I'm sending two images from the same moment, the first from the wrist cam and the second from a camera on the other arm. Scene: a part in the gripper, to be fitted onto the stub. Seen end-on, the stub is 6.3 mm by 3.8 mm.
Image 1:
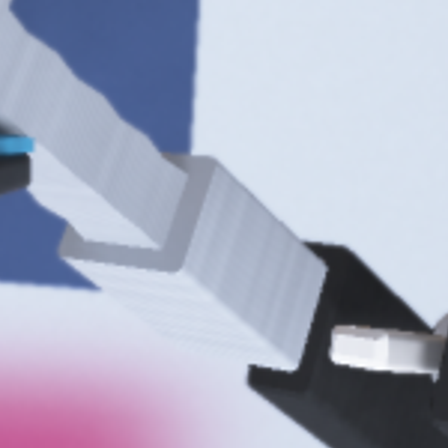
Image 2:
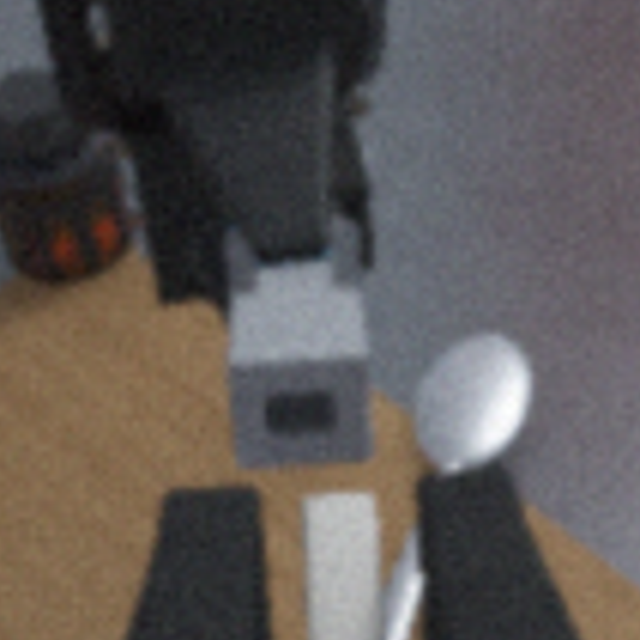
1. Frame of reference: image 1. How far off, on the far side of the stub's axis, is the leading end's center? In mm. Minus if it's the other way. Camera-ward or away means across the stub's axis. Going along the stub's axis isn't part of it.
3
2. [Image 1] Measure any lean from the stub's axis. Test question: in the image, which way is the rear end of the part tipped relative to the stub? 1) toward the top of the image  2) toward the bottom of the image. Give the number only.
1
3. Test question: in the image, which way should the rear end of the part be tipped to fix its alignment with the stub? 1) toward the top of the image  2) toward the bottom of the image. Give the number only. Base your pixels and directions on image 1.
2
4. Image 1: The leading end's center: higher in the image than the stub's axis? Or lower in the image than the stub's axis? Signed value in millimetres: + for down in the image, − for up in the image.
-3
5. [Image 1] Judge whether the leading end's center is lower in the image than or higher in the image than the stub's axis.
Higher
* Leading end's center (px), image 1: (252, 308)
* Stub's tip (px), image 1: (354, 346)
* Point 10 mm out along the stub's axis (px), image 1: (303, 342)
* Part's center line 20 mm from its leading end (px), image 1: (143, 214)
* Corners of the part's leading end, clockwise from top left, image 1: (211, 249), (330, 264), (298, 373), (177, 351)
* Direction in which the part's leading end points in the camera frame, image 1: [0.58, 0.53, 0.61]
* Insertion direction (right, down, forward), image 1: [0.67, 0.20, 0.72]
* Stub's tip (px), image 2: (337, 503)
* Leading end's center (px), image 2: (301, 413)
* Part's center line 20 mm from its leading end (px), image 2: (298, 346)
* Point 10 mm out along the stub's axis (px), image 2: (332, 426)
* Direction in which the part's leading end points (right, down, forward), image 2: [0.05, 0.42, -0.90]
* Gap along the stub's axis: 15 mm
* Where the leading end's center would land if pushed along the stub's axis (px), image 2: (306, 526)
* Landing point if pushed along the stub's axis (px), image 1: (331, 317)
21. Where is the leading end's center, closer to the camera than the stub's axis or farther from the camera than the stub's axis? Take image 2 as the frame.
Farther
